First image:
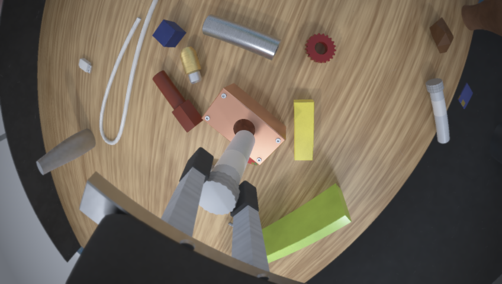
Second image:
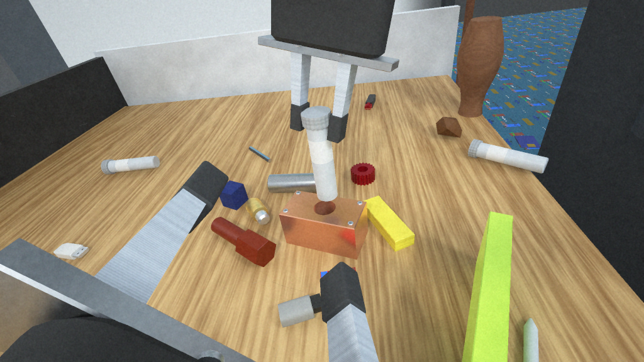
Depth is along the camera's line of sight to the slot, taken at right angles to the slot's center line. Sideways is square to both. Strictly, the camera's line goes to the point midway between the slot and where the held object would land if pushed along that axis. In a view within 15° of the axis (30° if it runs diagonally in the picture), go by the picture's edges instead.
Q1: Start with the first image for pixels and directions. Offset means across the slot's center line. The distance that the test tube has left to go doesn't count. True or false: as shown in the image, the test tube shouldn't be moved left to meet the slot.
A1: False

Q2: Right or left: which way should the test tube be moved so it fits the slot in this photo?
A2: left
